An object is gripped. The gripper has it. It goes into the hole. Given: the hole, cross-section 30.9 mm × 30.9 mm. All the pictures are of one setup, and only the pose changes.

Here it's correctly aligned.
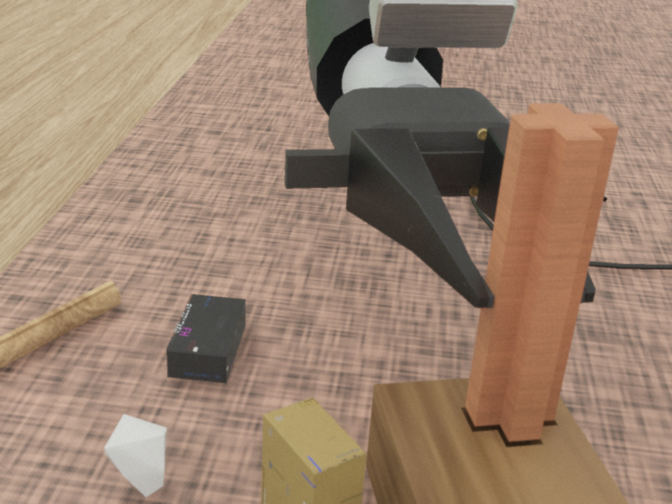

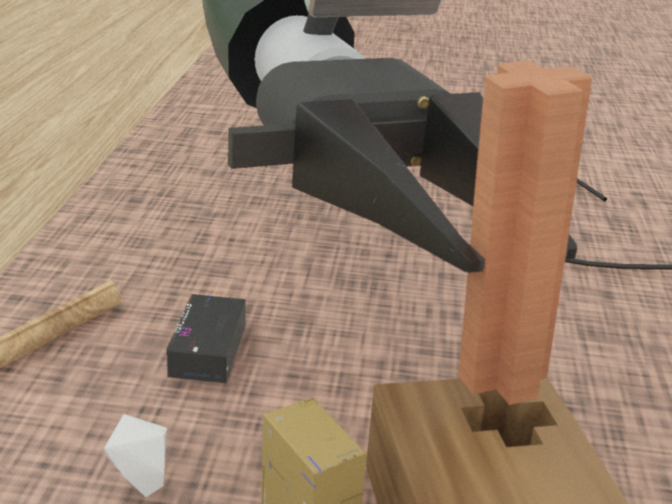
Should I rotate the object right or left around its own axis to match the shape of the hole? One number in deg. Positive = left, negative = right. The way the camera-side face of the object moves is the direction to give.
9
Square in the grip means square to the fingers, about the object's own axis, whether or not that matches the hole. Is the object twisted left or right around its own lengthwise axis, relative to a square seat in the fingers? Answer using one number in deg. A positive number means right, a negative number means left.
-2
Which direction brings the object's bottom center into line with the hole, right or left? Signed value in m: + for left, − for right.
-0.0045
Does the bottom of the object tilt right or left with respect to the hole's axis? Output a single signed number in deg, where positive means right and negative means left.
3
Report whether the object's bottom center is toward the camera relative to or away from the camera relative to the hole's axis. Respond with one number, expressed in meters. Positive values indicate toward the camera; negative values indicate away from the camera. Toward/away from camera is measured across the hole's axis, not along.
-0.0042
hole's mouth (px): (508, 416)

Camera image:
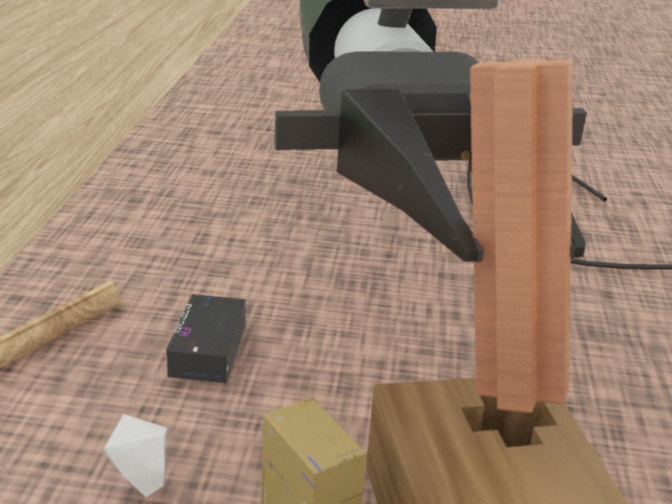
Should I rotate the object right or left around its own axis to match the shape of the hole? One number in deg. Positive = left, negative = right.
-32
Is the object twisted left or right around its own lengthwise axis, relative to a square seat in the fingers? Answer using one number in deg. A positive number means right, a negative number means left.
-32
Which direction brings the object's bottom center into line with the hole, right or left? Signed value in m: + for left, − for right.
0.0030
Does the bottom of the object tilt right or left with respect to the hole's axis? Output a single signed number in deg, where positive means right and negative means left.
10
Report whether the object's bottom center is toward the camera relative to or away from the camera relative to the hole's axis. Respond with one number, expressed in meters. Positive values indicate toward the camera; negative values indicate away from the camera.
0.0066
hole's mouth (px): (508, 416)

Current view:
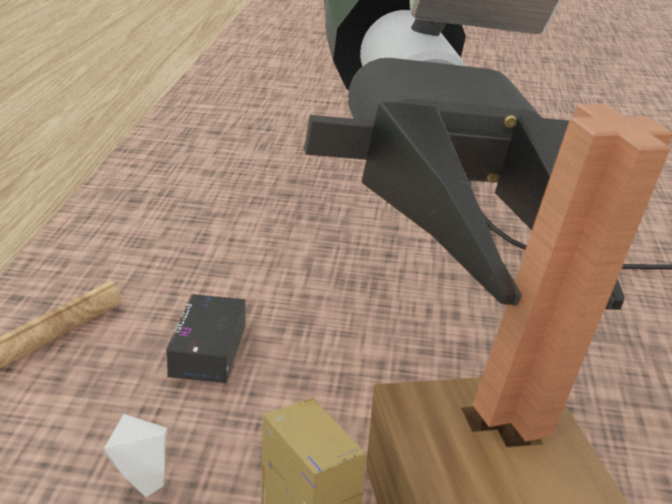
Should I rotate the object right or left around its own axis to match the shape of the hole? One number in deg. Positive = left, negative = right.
13
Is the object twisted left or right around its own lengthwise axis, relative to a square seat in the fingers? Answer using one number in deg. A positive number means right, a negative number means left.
13
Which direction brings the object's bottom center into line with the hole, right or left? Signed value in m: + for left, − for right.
0.0018
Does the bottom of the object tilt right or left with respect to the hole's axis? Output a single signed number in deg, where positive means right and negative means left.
-7
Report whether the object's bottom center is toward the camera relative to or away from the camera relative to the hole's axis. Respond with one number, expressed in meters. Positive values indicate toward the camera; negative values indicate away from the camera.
0.0015
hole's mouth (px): (508, 416)

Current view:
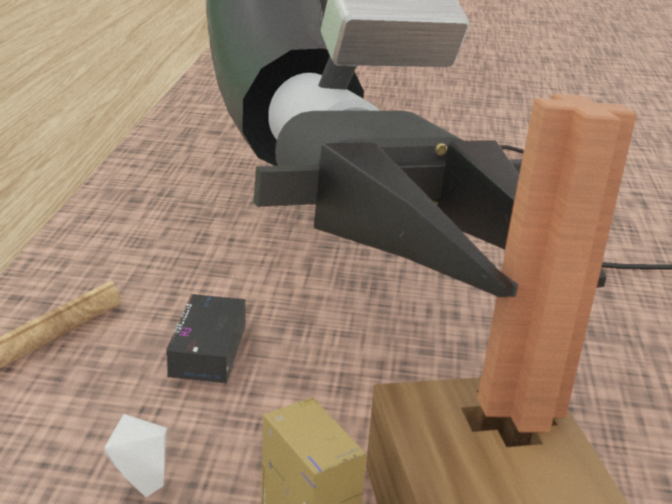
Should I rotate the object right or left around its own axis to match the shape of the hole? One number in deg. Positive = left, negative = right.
-4
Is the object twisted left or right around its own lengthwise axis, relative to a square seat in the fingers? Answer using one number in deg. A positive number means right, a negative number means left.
-17
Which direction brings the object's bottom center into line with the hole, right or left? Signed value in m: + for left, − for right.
0.0036
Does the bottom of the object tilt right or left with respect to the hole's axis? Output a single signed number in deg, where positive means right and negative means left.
-1
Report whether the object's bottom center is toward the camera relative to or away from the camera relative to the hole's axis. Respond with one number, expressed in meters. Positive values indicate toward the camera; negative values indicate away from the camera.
-0.0027
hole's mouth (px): (508, 416)

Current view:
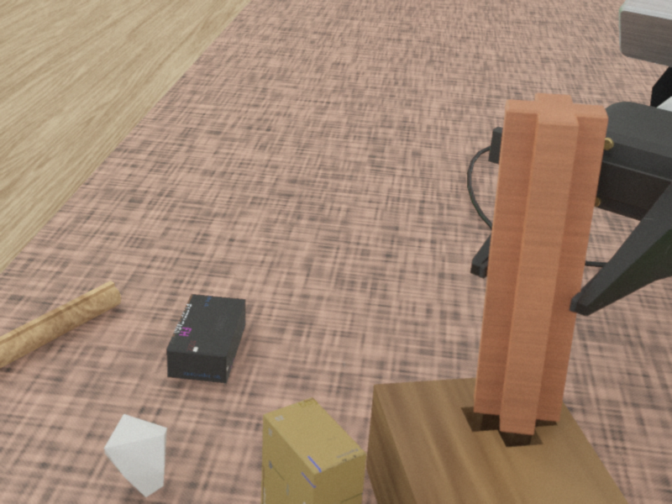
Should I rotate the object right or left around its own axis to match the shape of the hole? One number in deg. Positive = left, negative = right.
-20
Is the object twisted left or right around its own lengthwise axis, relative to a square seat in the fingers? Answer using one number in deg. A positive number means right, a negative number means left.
27
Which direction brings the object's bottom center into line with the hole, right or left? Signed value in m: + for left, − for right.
0.0018
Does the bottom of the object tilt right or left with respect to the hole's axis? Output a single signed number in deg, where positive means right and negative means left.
3
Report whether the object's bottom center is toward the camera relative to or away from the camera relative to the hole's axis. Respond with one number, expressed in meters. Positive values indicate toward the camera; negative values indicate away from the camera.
-0.0010
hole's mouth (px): (508, 416)

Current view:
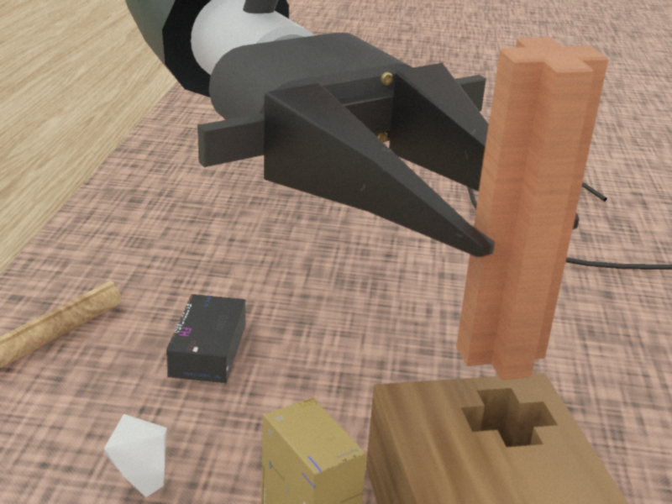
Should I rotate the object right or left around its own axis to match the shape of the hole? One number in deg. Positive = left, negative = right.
2
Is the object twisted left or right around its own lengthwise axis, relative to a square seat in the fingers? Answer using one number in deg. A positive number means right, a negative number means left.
-19
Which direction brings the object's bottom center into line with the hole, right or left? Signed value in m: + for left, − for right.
-0.0067
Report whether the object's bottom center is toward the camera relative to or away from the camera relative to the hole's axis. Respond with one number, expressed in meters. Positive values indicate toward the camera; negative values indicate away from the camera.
-0.0090
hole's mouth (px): (508, 416)

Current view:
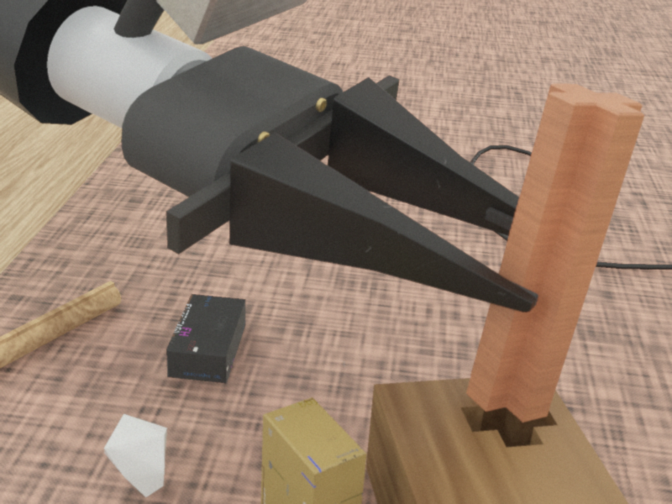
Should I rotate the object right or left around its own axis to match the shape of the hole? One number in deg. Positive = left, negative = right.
19
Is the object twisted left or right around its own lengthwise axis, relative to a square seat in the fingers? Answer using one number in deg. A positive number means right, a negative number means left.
-25
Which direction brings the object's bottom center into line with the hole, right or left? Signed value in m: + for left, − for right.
-0.0018
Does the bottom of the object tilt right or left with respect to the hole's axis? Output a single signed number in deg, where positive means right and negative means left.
-5
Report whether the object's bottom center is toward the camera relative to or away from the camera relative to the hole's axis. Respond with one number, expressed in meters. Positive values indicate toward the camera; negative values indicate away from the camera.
-0.0036
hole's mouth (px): (508, 416)
